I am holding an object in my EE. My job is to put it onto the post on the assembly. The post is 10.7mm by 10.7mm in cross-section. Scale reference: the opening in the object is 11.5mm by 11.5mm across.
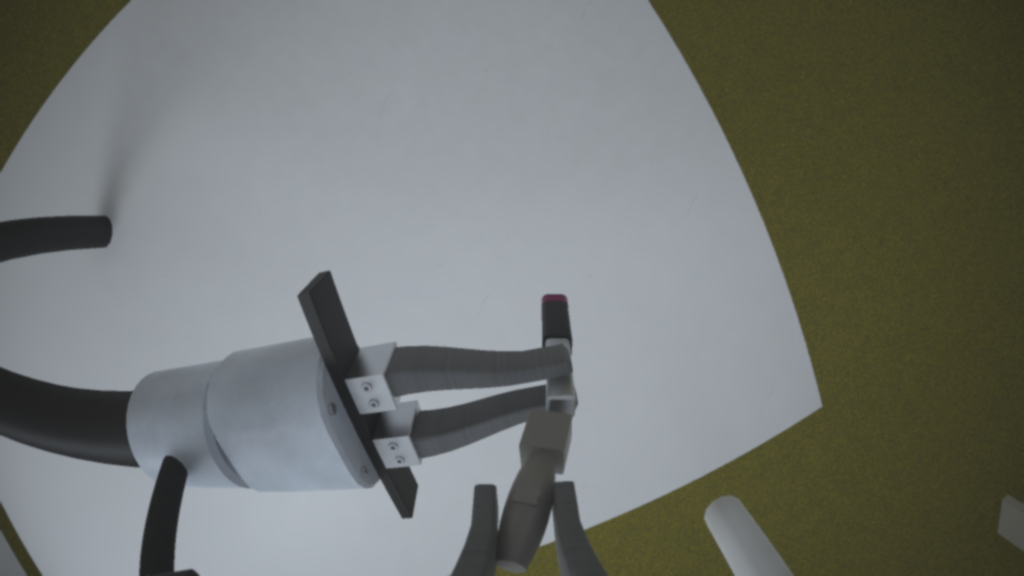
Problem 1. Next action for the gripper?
Tilt the object's tail end 13.2° right and 11.5° towards the camera, pivoting on its leading end. Move the object 4 mm right and 2 mm towards the camera. Then slide it straight on.

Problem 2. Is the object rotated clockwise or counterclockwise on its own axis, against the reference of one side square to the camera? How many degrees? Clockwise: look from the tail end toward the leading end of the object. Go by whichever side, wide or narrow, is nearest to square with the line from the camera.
9.9° counterclockwise

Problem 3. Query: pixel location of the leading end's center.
[551, 424]

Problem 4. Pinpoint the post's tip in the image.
[561, 408]

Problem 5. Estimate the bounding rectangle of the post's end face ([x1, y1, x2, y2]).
[548, 399, 573, 417]

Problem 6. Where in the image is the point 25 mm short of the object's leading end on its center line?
[535, 482]

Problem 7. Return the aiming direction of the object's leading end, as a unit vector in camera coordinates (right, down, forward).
[0.25, -0.57, 0.78]

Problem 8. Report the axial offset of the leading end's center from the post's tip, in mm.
6

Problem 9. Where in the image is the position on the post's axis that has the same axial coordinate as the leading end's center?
[561, 419]

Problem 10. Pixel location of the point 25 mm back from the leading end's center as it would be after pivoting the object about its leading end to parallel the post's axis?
[552, 474]

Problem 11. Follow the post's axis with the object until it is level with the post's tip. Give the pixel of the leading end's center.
[551, 413]
